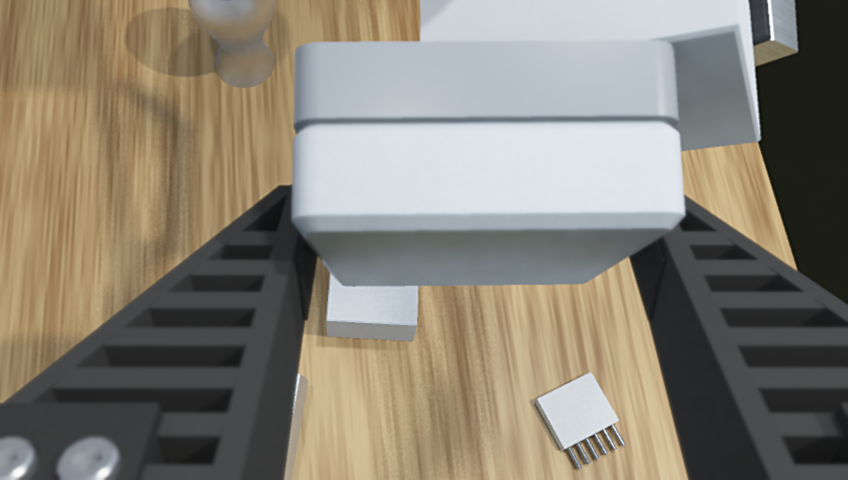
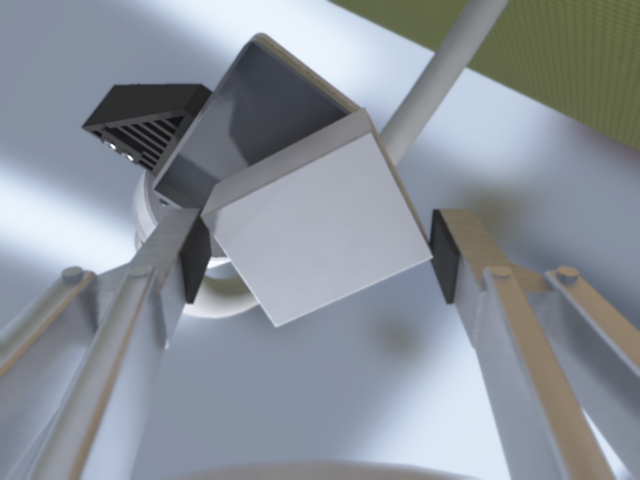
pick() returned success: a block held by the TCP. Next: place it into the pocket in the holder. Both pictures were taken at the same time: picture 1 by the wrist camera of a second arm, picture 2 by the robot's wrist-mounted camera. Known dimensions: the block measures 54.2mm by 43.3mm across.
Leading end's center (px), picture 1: (610, 116)
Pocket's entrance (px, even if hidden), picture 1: (470, 117)
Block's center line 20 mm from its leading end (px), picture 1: (604, 2)
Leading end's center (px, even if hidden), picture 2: (319, 202)
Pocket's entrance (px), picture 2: (262, 163)
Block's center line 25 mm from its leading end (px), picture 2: (319, 235)
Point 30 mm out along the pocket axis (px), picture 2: (251, 198)
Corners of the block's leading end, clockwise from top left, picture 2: (218, 184), (363, 109), (418, 219), (281, 282)
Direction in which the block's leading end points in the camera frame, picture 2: [0.00, -0.45, 0.89]
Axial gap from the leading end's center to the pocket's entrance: 0 mm
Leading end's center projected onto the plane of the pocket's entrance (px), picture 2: (319, 202)
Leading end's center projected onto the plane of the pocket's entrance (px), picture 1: (610, 117)
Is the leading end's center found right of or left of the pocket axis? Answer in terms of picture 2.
Right
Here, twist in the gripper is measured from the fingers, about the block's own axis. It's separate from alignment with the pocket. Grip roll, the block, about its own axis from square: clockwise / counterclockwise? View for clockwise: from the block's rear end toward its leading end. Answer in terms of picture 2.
Counterclockwise
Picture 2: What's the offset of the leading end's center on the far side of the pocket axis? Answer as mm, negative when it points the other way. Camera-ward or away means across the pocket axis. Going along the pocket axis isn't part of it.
11
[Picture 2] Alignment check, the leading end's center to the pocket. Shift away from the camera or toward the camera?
Toward
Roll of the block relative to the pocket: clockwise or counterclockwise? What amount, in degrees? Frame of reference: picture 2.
Clockwise, 24.9°
